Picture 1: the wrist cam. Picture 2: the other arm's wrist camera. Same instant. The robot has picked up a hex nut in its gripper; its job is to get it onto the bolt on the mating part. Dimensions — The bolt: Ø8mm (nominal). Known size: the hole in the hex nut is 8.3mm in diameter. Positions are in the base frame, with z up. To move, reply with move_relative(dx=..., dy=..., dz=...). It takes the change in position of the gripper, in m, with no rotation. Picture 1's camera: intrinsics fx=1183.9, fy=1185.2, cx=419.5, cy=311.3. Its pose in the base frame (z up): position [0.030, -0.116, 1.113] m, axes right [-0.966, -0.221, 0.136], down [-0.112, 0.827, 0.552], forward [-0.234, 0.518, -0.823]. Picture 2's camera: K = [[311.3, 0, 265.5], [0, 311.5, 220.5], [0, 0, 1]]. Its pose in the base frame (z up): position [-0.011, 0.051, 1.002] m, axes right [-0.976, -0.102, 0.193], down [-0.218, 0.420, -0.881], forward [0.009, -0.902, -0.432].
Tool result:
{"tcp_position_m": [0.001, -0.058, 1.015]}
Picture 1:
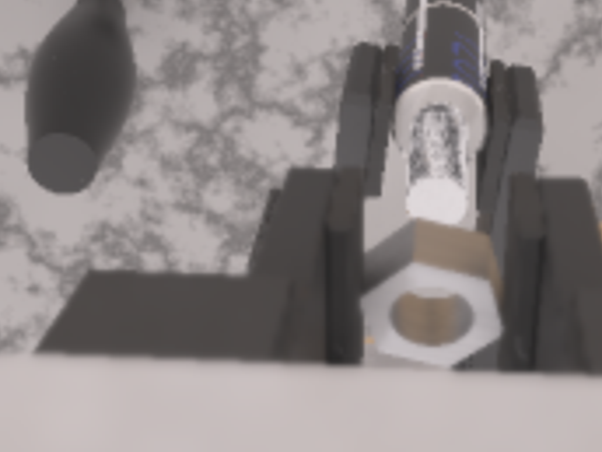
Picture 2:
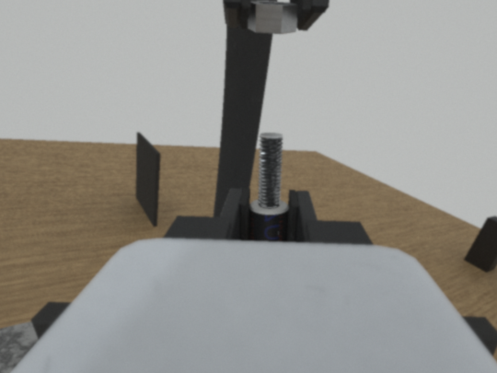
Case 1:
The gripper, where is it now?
[0.001, -0.058, 1.015]
